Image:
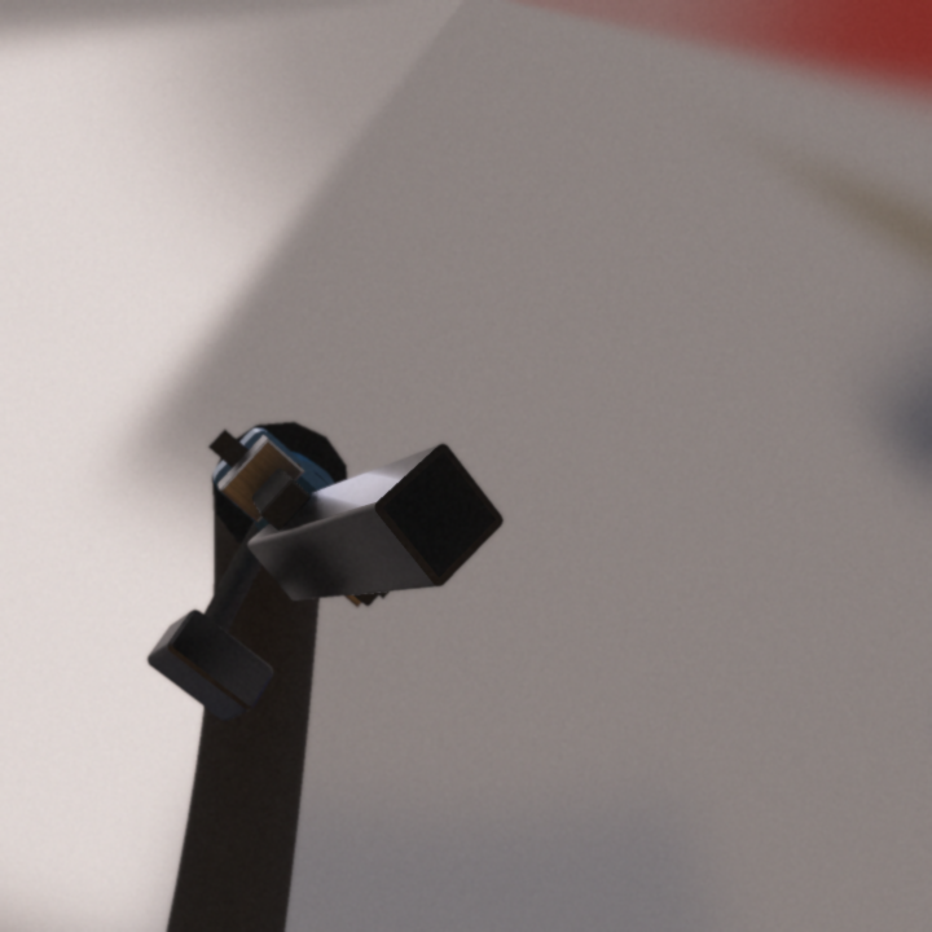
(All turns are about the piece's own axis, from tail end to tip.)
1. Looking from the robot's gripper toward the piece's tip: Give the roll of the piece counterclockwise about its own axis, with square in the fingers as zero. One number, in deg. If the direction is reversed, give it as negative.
10
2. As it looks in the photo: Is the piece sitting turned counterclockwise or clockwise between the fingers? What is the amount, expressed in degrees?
10° clockwise
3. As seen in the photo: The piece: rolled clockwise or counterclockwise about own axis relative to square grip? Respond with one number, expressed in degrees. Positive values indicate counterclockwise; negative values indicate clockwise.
-10
